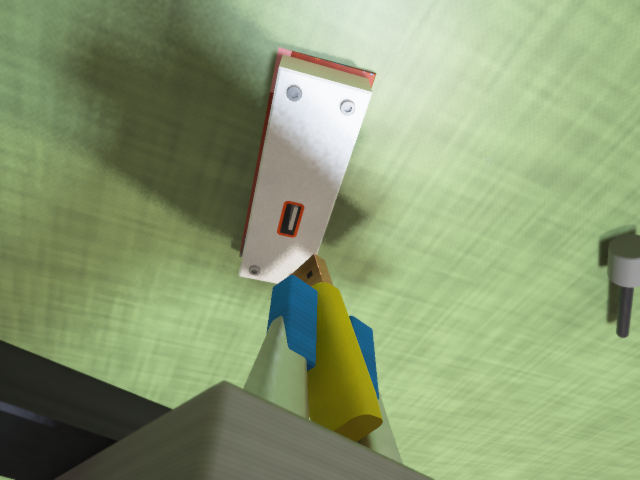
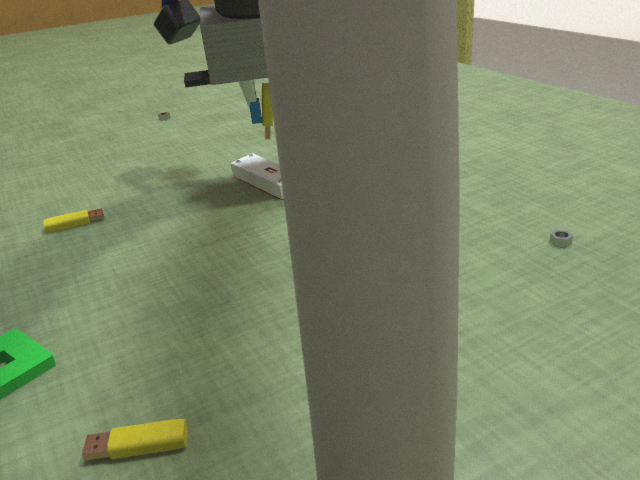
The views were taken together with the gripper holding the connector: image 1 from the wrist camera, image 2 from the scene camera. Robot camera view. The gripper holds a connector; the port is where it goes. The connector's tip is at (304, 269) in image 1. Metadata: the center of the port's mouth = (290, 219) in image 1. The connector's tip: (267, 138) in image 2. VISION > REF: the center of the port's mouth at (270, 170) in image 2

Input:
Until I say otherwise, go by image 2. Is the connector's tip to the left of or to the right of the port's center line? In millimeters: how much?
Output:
Right, 2 mm
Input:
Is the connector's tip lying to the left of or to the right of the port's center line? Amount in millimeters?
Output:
Right, 2 mm
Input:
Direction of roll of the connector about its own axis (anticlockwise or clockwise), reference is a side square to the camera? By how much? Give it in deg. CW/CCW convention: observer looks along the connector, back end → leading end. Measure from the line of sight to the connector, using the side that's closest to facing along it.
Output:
Unclear from this view: probably between 26° clockwise and 9° anticlockwise. A closer look or another angle would help.
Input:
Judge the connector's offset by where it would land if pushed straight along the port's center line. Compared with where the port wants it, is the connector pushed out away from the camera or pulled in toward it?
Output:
Pushed out
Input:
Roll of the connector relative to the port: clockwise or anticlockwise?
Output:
Clockwise
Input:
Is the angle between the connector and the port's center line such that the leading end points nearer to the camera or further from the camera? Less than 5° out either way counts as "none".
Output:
Nearer
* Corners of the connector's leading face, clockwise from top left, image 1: (284, 279), (314, 252), (325, 259), (296, 285)
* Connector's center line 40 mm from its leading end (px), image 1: (341, 400)
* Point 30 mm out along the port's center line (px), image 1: (283, 280)
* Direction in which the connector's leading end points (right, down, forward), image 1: [-0.22, -0.62, 0.75]
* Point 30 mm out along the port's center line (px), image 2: (264, 139)
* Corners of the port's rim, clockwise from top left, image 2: (264, 169), (269, 167), (277, 171), (272, 173)
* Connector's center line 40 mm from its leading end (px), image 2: (267, 92)
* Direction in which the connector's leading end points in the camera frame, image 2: [-0.03, 0.92, 0.39]
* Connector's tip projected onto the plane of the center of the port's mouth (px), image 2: (272, 167)
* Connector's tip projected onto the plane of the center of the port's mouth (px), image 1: (307, 213)
